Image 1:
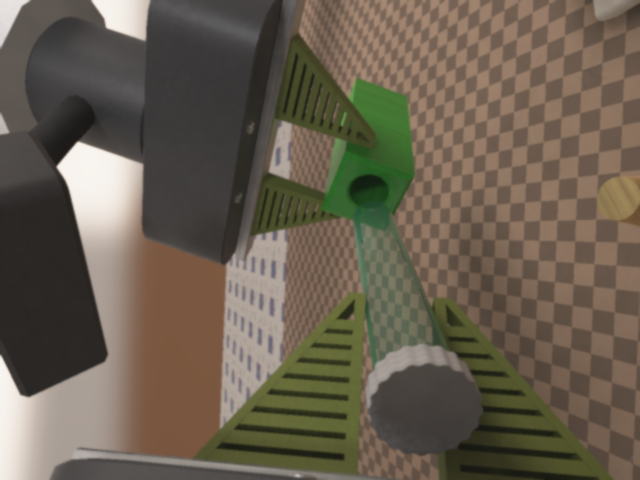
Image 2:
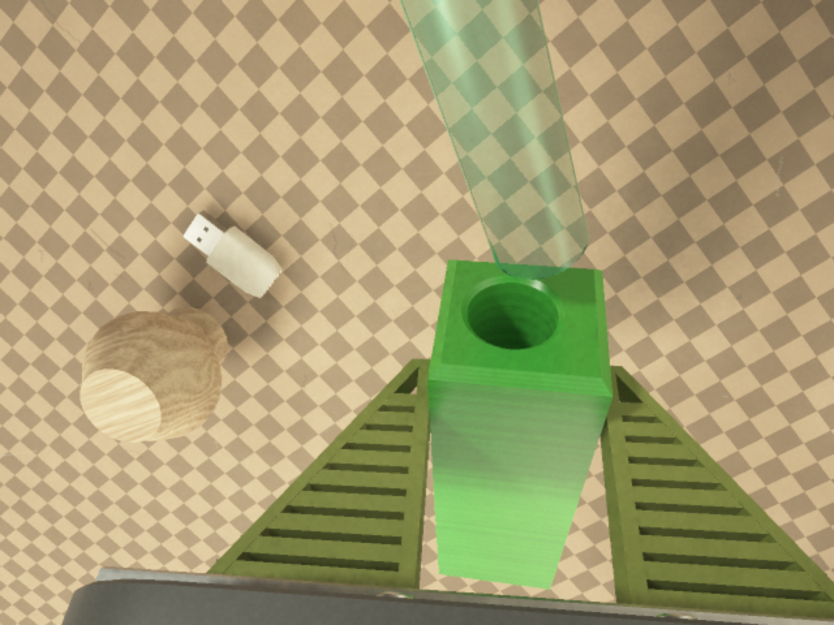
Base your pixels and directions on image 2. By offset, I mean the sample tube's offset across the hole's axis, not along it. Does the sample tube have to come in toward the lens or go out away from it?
in
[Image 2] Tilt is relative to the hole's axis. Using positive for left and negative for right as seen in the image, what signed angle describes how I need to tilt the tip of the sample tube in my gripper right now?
18°
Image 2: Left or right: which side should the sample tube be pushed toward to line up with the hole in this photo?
left
